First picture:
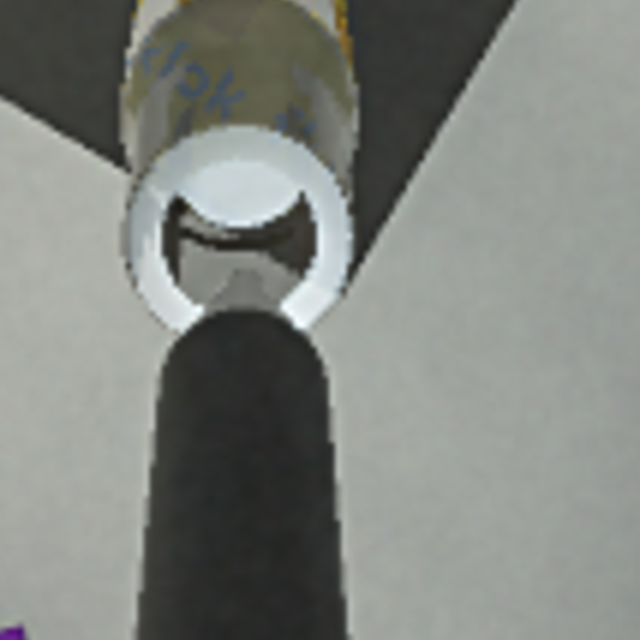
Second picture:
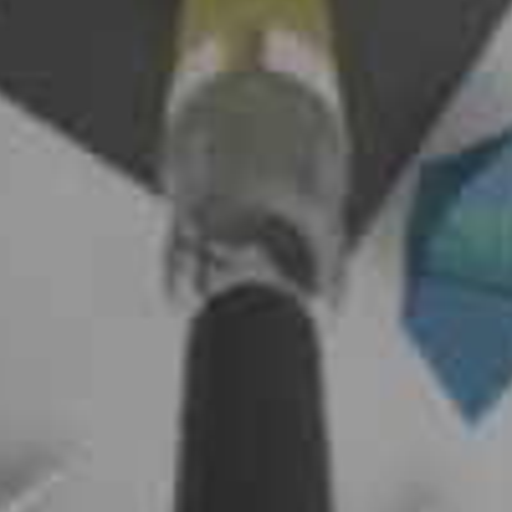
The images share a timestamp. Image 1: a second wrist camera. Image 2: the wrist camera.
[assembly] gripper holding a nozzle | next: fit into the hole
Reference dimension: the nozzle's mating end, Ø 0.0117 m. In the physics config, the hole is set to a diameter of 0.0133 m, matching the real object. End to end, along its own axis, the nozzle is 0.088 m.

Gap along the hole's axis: 2.4 mm
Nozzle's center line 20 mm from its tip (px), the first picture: (243, 397)
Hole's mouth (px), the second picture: (255, 270)
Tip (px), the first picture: (244, 282)
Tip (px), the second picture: (252, 255)
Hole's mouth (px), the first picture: (239, 238)
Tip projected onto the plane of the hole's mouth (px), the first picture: (244, 270)
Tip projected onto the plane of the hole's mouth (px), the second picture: (252, 245)
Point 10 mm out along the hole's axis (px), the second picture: (255, 314)
